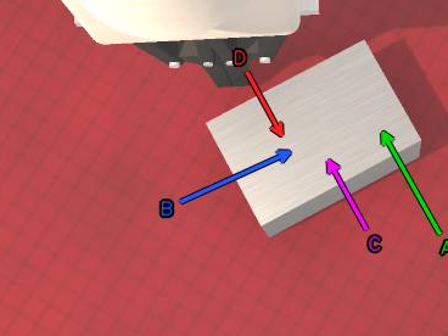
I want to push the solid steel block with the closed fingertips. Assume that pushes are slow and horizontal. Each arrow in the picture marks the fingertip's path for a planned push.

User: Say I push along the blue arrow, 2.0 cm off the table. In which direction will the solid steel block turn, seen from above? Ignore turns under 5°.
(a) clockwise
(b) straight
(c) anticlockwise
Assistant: b
